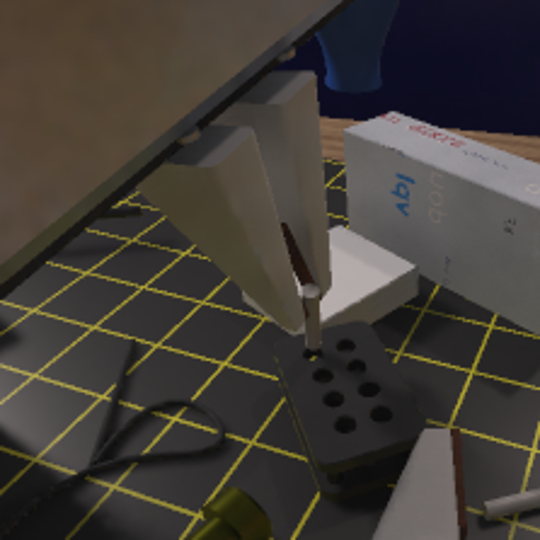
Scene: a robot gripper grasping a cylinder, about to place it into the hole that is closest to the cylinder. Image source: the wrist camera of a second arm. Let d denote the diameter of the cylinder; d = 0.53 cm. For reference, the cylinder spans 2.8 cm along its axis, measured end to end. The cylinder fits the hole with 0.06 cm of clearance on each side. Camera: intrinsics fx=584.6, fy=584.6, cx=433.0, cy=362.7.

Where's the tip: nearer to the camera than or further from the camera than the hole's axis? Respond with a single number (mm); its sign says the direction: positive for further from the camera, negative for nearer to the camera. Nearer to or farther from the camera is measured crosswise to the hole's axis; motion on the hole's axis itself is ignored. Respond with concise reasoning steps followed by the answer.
Tip at (313, 343), hole at (313, 353)
Gap along the axis ≈ 3.3 mm
Pushed straight in, it lands at (314, 350)
Its miss has a component of 2.8 px further from the camera
Scale that way ≈ 1.94 px/mm
Offset = 2.8 / 1.94 = 1.4 mm
=> 1.4
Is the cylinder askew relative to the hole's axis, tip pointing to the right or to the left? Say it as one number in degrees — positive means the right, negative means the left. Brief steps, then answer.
Tip at (313, 343)
20 mm back along its center line: (311, 307)
If it were straight, that would be at (307, 294)
The difference has a component of 2.2 px to the right
At about 3.29 px/mm, that's 2.2 / 3.29 = 0.7 mm
Its upper end leans asin(0.7 / 20) = 2° that way, so its tip points to the left
=> -2
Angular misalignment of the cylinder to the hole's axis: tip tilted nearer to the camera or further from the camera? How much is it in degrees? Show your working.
If it were straight, the cylinder would be seen about 50° from end-on
It's seen about 34° from end-on
Its upper end leans 50 - 34 = 16° nearer to the camera, so its tip points further from the camera
=> Further, 16°
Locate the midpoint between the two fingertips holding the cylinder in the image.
(309, 308)
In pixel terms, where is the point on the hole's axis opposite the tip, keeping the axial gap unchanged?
(312, 346)
